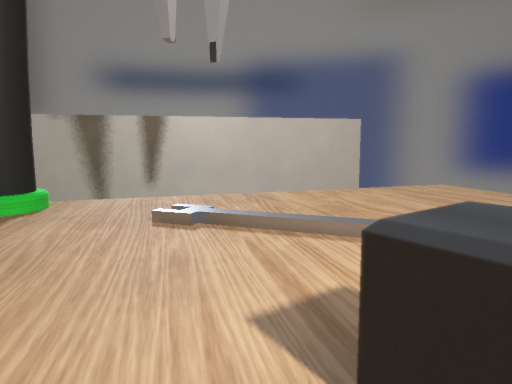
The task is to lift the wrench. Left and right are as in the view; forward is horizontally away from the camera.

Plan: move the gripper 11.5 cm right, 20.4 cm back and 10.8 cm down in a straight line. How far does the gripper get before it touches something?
About 23.4 cm
